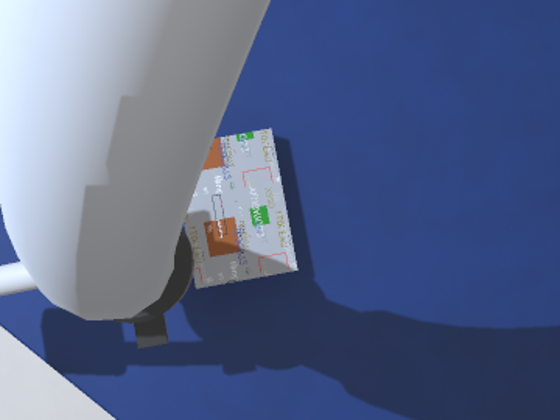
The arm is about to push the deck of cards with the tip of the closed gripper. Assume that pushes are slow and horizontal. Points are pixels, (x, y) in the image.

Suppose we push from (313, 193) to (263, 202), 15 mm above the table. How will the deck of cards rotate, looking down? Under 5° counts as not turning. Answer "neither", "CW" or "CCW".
neither
